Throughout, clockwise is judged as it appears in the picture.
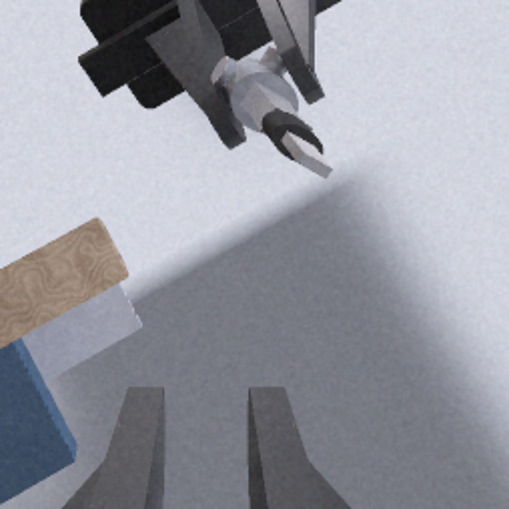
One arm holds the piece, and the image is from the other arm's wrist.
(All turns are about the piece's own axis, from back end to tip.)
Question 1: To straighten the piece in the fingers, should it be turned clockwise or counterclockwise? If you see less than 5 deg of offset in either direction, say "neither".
clockwise
